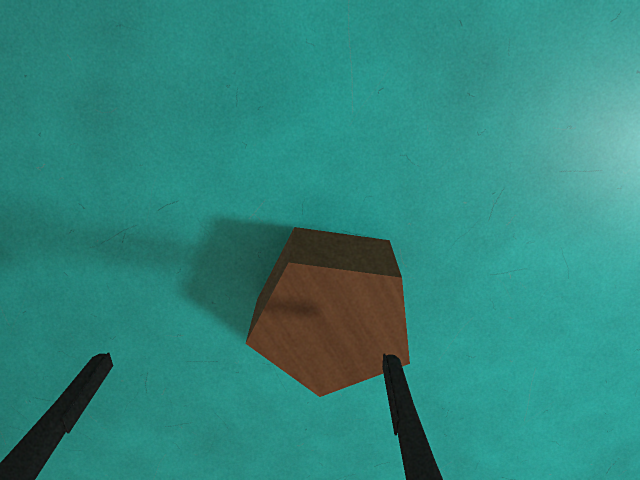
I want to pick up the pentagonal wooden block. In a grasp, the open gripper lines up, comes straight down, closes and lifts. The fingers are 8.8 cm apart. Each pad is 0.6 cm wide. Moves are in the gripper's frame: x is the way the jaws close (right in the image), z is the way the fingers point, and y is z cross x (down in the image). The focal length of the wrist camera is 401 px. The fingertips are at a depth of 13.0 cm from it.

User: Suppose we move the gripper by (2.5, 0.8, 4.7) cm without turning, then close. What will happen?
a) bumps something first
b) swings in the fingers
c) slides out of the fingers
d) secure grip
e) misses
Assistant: d

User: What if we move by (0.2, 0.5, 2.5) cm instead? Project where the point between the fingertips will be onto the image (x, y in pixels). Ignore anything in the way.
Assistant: (264, 323)

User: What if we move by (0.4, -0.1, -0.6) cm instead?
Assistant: (256, 370)

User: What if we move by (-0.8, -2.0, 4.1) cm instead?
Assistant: (239, 246)
